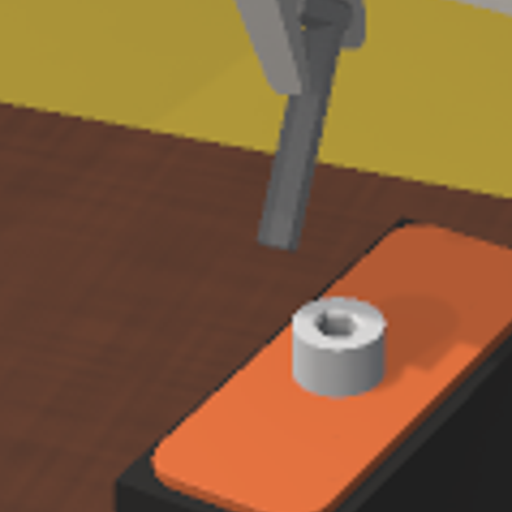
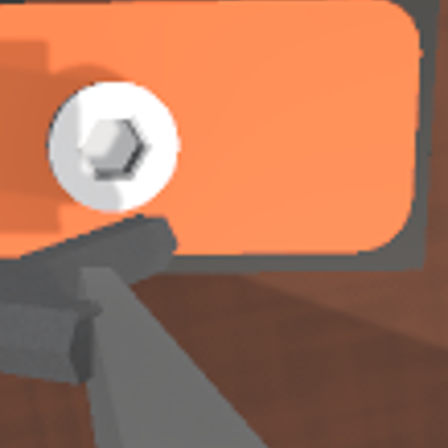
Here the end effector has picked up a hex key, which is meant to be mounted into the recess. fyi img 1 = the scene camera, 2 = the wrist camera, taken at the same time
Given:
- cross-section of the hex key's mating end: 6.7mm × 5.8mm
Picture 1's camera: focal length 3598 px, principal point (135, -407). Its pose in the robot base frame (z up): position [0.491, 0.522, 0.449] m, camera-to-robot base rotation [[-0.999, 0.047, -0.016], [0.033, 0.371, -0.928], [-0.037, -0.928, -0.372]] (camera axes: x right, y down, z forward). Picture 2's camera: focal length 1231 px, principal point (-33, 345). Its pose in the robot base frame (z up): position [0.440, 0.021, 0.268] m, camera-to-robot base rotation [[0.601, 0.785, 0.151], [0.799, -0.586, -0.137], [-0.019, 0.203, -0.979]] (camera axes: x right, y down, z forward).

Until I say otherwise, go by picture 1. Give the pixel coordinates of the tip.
(276, 247)
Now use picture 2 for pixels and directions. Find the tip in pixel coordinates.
(152, 241)
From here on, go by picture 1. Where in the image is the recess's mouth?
(338, 323)
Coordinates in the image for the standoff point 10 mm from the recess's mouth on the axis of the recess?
(337, 270)
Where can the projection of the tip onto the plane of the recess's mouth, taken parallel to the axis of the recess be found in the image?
(278, 315)
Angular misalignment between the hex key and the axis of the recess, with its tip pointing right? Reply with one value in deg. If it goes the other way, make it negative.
-14
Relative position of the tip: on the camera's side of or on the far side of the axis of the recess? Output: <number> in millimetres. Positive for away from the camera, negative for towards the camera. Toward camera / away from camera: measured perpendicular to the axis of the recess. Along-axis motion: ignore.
2
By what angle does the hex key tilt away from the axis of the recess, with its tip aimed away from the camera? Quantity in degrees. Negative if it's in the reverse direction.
-31
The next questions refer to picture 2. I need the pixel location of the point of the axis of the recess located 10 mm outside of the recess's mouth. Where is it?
(122, 151)
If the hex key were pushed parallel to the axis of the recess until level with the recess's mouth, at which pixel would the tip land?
(139, 228)
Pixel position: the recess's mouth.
(113, 147)
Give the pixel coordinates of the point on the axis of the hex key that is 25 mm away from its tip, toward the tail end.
(31, 289)
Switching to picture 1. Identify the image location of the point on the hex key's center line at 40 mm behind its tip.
(329, 3)
